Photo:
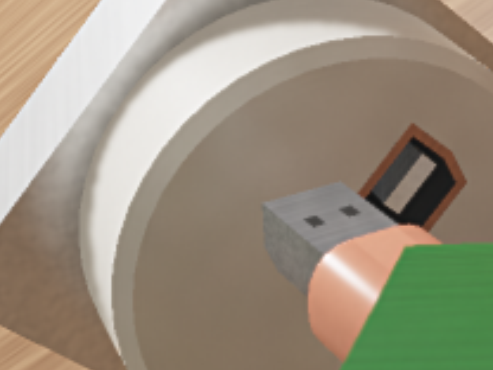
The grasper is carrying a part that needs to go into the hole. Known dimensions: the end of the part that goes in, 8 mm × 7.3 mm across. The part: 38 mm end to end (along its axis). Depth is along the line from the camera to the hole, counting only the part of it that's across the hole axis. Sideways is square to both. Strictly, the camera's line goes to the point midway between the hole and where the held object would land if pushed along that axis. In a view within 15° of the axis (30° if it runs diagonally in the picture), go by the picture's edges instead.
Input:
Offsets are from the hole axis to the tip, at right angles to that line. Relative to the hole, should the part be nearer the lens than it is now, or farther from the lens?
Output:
Farther
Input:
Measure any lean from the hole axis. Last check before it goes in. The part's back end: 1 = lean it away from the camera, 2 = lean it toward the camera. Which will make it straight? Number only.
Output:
2
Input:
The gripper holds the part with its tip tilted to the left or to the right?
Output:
The tip is tilted to the left.
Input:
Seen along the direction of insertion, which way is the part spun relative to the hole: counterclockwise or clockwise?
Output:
It's spun clockwise.
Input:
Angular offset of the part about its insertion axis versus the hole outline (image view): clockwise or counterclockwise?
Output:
clockwise
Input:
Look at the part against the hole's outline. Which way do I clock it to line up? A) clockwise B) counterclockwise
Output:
B
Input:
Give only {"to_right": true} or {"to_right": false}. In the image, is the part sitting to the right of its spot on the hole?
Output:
{"to_right": false}
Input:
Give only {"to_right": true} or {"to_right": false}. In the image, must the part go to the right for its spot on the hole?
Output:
{"to_right": true}
